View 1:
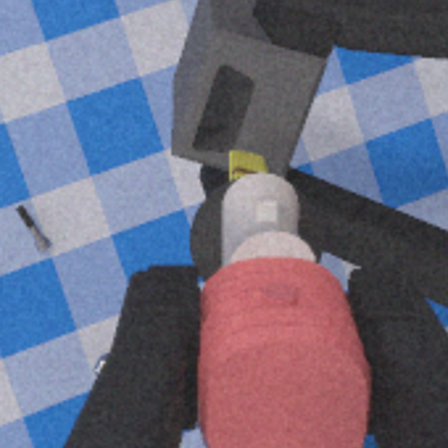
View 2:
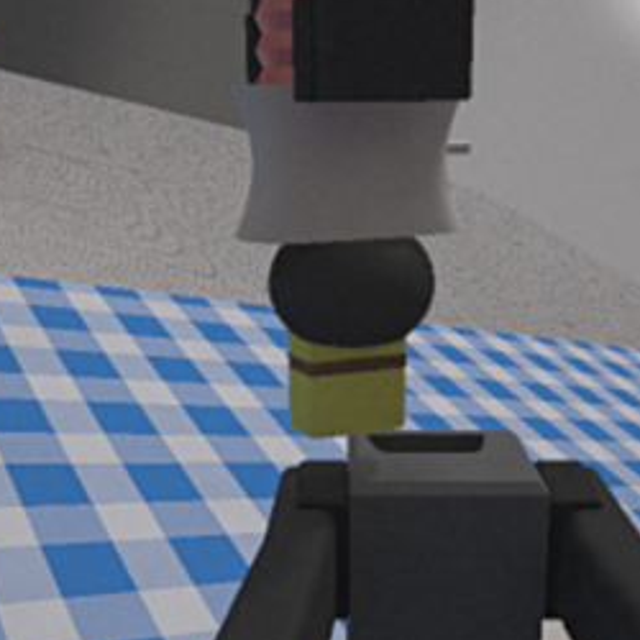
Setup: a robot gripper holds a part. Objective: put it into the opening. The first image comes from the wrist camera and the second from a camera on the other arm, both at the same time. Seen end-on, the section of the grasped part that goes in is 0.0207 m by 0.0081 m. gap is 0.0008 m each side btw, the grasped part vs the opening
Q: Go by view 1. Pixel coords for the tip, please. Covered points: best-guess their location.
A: (246, 188)
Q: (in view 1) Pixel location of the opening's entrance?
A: (224, 112)
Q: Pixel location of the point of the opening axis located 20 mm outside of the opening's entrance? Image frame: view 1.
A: (229, 144)
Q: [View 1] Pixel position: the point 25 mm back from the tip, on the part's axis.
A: (255, 240)
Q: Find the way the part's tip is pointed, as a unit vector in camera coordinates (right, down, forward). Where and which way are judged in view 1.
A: [0.01, -0.35, 0.94]
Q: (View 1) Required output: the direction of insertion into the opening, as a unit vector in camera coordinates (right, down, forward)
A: [0.02, -0.34, 0.94]
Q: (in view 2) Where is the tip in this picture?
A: (351, 426)
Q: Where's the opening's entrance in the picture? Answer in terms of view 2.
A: (427, 442)
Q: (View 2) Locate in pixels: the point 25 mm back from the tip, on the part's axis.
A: (351, 284)
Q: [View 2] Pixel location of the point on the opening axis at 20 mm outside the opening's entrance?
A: (430, 337)
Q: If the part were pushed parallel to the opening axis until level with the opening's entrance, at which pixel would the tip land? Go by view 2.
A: (351, 462)
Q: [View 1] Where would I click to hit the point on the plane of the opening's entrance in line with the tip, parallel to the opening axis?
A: (244, 176)
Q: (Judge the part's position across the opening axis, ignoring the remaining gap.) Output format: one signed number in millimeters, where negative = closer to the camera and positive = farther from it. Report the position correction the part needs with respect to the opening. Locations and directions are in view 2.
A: 10.6
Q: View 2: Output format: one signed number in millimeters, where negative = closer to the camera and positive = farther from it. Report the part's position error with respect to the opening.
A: -10.6
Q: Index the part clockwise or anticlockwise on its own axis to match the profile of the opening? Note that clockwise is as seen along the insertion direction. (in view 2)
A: Clockwise
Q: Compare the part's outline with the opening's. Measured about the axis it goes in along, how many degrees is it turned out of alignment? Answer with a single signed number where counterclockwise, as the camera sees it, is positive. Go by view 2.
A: +18 degrees
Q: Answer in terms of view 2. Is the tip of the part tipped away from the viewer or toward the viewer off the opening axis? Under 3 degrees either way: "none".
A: none
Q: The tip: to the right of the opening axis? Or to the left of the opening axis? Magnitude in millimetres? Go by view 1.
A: 2.4 mm right
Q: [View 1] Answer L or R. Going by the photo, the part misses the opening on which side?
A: R
